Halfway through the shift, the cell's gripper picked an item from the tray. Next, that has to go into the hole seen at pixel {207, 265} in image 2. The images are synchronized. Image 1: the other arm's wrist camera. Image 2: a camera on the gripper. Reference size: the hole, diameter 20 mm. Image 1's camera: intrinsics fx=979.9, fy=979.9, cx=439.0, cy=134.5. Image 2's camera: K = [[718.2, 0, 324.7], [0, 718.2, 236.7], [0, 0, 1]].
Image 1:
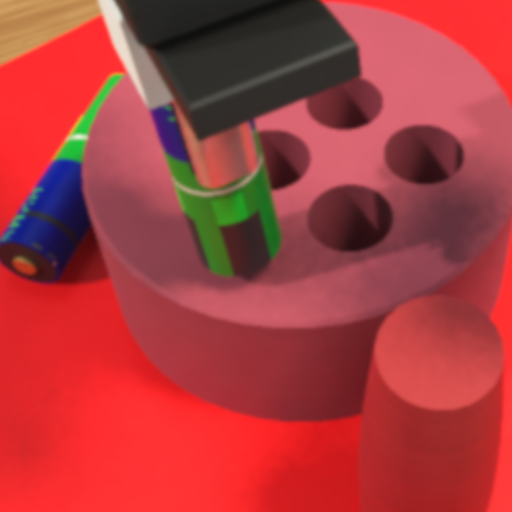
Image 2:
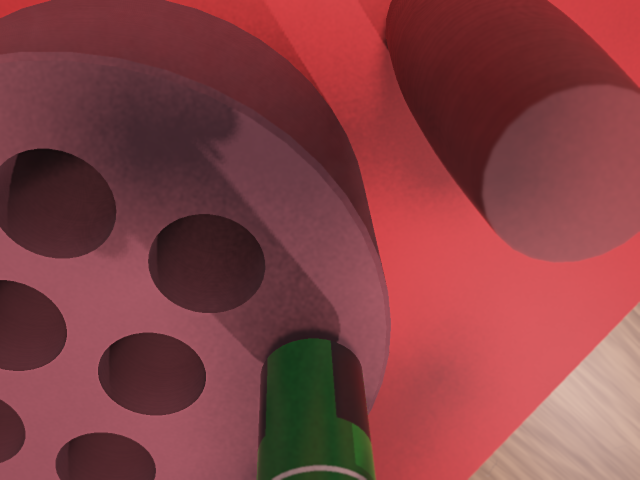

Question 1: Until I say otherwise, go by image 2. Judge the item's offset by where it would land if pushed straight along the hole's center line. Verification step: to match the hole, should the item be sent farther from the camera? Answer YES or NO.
NO

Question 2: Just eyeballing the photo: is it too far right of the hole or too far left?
It's too far right.

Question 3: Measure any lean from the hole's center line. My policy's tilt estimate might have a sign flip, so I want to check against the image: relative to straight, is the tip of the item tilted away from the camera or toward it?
The tip is tilted toward the camera.
